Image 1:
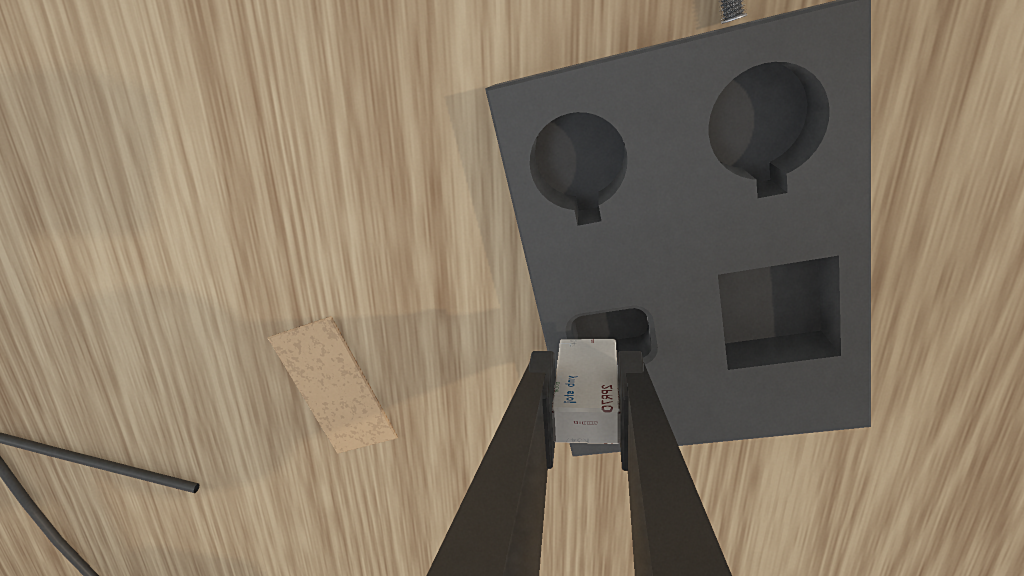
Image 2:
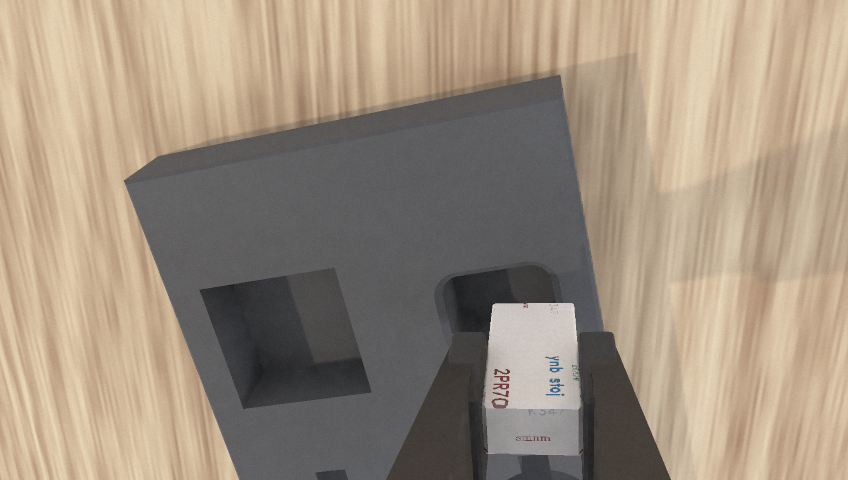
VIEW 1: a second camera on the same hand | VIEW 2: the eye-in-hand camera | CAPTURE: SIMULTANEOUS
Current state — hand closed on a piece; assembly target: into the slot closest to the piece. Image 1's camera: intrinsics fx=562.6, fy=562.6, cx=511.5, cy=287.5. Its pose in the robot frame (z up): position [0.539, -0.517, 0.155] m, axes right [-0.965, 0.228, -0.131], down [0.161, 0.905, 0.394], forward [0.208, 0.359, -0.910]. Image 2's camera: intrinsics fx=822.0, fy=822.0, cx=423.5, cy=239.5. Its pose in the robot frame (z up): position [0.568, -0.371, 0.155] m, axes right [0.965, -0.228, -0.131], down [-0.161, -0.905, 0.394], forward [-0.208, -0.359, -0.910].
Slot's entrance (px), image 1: (611, 339)
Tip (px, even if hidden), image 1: (588, 353)
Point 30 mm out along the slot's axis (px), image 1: (615, 403)
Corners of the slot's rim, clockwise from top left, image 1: (568, 320), (646, 308), (654, 359), (578, 369)
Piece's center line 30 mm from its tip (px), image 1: (586, 421)
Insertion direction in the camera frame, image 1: [0.13, -0.39, 0.91]
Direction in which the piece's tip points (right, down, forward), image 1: [0.14, -0.39, 0.91]
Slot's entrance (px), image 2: (500, 310)
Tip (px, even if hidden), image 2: (533, 324)
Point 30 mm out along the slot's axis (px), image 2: (491, 401)
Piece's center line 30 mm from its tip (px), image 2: (532, 423)
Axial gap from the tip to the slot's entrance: 6 mm
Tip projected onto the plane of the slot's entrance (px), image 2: (533, 307)
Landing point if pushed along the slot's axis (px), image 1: (588, 341)
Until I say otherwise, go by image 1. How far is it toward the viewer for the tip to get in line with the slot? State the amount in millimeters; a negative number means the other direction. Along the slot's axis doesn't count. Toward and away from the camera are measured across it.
+1
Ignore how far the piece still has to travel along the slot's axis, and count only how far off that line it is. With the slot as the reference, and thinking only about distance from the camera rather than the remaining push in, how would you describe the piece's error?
Further from the camera than the target
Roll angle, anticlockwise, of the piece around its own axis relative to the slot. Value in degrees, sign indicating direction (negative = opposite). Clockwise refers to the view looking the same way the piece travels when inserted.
-9
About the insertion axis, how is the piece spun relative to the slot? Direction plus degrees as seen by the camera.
CW 9°
